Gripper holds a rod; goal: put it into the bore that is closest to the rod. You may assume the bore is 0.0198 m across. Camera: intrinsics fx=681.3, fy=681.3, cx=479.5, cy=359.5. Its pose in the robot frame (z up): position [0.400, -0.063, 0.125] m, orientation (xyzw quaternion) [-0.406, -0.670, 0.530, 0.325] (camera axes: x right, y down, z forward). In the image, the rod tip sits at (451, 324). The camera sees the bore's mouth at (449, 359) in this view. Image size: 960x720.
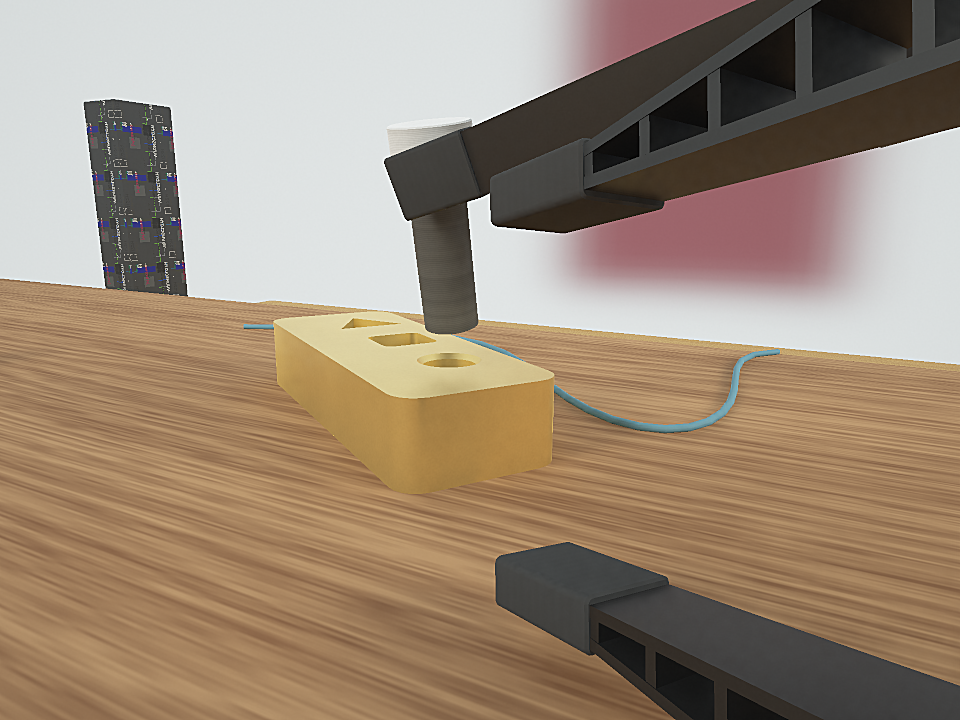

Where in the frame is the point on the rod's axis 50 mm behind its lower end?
(435, 183)
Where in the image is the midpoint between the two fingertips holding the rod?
(430, 177)
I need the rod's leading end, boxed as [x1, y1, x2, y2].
[425, 314, 478, 334]
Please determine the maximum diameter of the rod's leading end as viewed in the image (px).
54 px
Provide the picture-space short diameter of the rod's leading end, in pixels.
19 px
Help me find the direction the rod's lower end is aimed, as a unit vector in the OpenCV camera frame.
[0.09, 0.91, 0.40]
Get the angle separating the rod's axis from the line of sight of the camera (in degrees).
69.4°
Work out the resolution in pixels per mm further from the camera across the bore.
0.6
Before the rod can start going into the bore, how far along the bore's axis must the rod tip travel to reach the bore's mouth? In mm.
13.3 mm
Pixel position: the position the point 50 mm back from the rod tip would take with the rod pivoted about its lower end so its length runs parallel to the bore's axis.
(451, 181)
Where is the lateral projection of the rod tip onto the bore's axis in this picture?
(449, 324)
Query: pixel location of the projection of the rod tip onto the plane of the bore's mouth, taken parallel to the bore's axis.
(451, 360)
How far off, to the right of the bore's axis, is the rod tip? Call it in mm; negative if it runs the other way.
1.0
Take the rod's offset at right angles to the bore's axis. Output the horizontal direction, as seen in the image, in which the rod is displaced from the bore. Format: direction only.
right
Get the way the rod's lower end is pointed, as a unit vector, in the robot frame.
[-0.21, 0.00, -0.98]
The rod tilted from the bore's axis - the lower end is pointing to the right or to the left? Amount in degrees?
Right, 5.8°
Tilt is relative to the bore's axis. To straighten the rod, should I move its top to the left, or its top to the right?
Top to the right
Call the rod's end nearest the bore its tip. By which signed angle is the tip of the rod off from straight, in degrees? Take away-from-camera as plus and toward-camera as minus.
+10.6°
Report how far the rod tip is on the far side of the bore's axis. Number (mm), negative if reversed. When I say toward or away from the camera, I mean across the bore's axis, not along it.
-0.6
